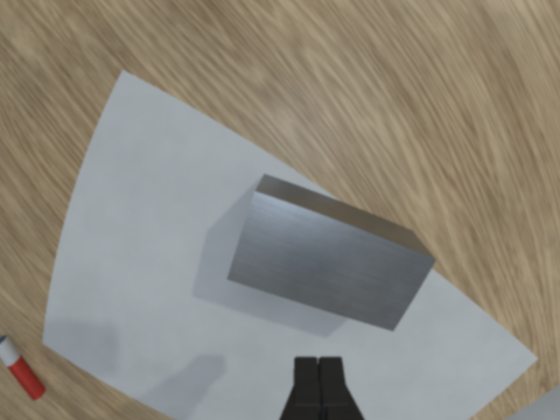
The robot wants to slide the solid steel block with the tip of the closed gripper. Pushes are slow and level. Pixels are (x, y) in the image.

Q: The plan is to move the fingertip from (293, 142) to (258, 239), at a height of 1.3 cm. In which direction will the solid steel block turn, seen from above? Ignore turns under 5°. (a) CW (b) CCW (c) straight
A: b
